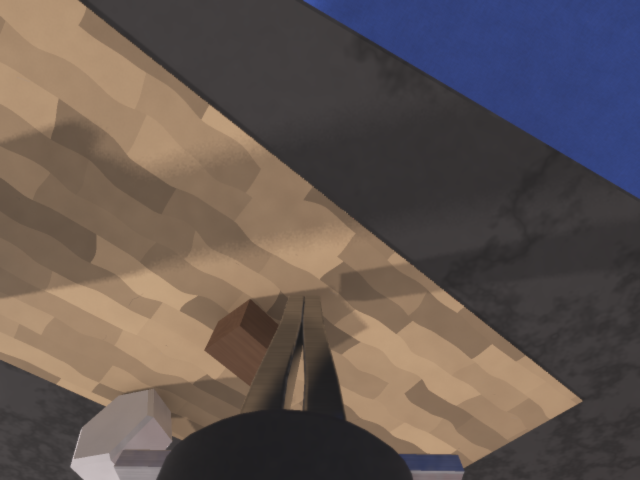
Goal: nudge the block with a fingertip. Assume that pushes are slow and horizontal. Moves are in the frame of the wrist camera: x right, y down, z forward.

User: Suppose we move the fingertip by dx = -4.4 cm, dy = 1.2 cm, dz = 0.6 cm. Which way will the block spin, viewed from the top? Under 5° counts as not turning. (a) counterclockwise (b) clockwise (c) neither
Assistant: a

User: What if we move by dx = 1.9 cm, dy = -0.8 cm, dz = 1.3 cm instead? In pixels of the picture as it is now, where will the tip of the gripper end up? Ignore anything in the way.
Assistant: (333, 292)
